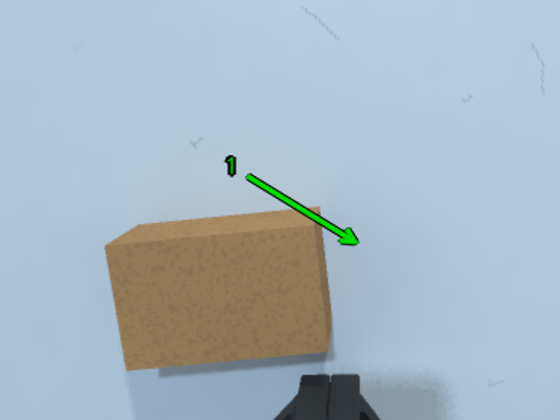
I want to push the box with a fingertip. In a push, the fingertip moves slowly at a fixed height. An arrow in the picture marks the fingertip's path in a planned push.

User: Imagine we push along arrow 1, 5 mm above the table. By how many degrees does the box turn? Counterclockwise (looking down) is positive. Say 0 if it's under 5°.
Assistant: -20
